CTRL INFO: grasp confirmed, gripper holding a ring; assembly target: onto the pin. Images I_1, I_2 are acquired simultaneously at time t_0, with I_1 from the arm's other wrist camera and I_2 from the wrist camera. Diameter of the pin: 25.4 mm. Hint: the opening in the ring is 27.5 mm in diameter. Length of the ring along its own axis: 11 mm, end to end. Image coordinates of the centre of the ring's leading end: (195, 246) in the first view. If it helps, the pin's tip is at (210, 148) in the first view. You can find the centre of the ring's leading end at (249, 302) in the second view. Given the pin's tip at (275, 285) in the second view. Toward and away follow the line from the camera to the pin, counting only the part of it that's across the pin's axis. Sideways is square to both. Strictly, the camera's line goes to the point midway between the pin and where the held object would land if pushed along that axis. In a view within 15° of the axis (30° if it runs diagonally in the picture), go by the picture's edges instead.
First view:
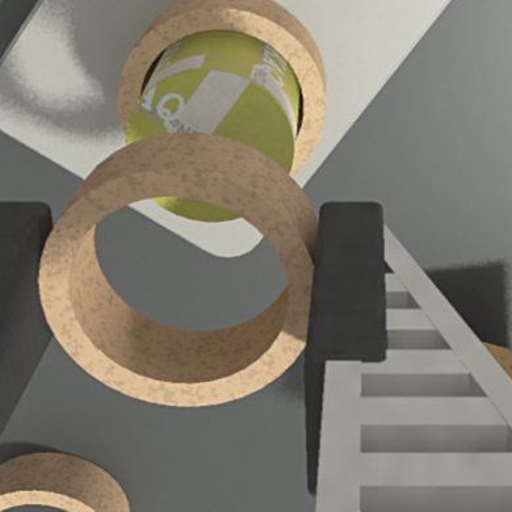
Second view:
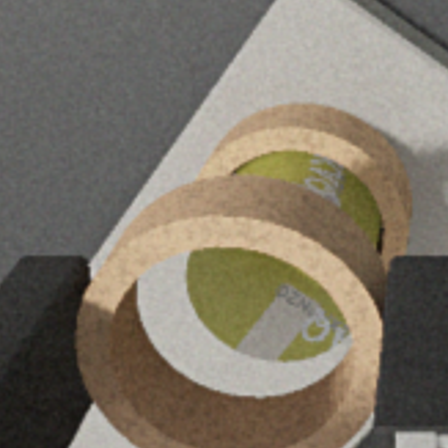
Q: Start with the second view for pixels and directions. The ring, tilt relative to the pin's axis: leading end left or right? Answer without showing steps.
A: left

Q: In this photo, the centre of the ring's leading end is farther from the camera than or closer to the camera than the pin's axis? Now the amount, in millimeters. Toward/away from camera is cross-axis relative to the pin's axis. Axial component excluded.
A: closer, 6.8 mm

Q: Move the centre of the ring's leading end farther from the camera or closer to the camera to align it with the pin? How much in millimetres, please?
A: farther, 6.8 mm

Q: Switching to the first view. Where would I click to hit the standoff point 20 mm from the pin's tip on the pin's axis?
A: (189, 217)

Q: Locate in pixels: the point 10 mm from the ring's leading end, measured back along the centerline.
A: (180, 290)

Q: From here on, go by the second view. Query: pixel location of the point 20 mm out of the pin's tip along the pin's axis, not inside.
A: (242, 373)

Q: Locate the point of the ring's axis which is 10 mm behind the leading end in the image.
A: (233, 351)

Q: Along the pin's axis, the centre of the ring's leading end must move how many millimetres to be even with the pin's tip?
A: 15.6 mm

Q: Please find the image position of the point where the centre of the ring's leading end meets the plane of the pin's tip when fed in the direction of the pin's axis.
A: (275, 240)

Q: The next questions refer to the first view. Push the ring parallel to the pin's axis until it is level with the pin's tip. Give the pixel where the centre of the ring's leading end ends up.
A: (210, 190)
